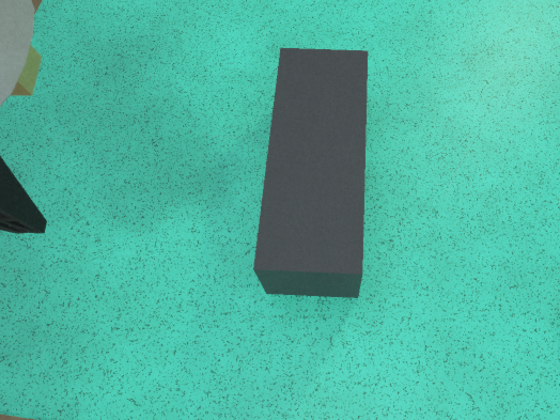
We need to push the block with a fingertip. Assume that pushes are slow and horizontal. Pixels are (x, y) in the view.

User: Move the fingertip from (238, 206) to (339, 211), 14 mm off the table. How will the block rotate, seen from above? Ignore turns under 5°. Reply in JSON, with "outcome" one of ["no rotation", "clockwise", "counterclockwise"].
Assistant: {"outcome": "counterclockwise"}
